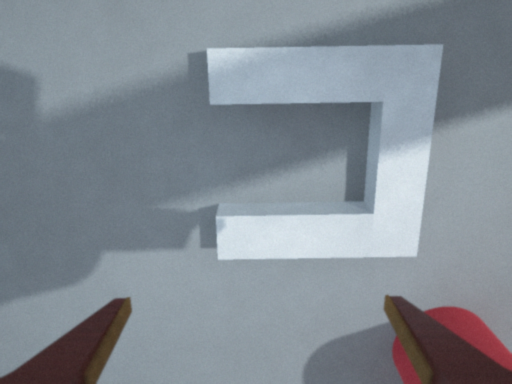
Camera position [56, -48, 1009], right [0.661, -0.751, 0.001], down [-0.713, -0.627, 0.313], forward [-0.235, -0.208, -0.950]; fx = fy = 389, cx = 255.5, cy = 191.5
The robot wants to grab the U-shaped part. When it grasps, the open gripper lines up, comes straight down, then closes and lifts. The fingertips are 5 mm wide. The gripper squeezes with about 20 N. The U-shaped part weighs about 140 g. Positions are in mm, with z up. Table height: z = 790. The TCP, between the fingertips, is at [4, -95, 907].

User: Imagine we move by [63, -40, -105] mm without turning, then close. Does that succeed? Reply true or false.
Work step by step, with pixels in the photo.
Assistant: Open fingertips: [317, 157] and [459, 156]
Their height above the table: 12 mm
Way in: clear.
The fingers overlap it by 9 mm from their tips.
Width at the pads: 25 mm
Once gripped, the pads press on it head-on.
Weight: about 140 g
Center of mass: [334, 156], 36 mm horizontally from the middle of where it's gripped
The pads can hold that.
Answer: true

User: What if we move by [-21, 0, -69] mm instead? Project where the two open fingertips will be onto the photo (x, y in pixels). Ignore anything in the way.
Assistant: [148, 248] and [306, 247]

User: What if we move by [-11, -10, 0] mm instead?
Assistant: [136, 343] and [379, 341]

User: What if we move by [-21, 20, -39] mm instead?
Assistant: [89, 251] and [280, 250]
